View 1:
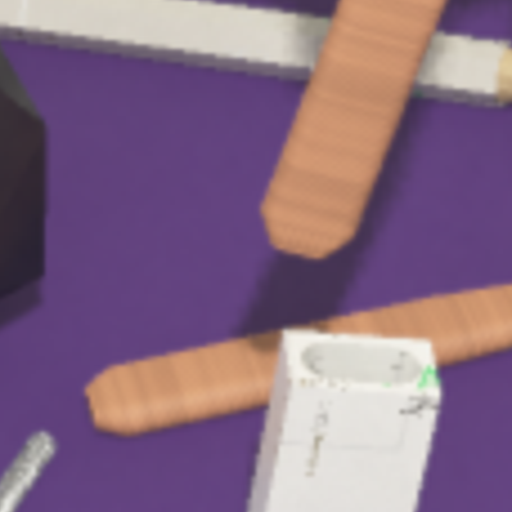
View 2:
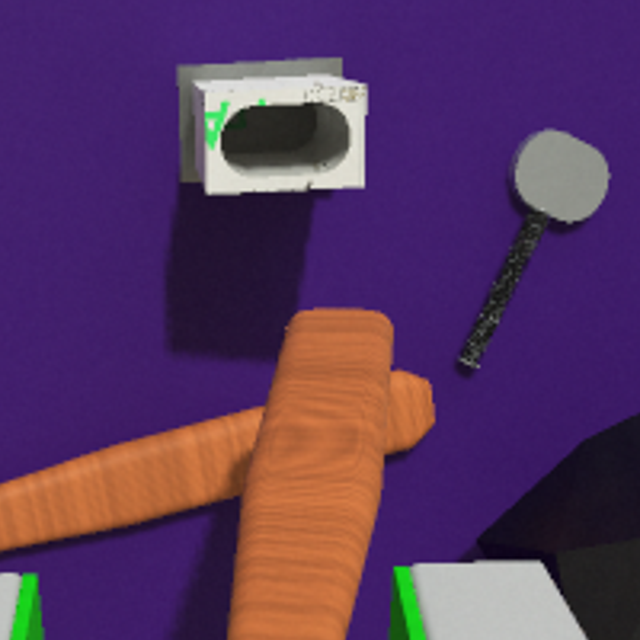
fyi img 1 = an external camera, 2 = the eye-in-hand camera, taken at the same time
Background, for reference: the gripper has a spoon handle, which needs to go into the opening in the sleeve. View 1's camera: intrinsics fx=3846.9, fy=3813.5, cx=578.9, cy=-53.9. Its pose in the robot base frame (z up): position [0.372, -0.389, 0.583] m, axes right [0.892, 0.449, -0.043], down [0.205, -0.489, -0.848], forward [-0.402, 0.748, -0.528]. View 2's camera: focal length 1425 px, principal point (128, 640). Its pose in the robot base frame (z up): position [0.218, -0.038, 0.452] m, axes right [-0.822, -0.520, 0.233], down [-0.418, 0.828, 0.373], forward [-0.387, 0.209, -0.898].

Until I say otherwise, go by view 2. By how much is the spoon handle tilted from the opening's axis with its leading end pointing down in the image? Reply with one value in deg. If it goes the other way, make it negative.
-7
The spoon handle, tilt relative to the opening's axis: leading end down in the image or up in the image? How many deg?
up, 7°
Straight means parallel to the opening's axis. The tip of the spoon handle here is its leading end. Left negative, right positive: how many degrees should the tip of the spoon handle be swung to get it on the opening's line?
-10°
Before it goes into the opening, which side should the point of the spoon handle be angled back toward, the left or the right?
It should be angled back toward the left.
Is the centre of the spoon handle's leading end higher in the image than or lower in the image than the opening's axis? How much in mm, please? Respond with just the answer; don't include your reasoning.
lower, 21.3 mm
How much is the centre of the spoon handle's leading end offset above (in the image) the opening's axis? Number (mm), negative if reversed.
-21.3
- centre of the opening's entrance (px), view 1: (361, 363)
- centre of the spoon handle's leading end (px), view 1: (297, 247)
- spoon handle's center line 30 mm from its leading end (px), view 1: (373, 51)
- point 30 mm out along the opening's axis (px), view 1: (402, 171)
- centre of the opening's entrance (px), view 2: (285, 140)
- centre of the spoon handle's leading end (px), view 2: (341, 322)
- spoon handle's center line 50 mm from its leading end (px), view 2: (312, 486)
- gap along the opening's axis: 2.0 mm
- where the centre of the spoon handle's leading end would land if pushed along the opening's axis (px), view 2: (339, 319)
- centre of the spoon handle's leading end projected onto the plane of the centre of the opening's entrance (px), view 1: (295, 260)
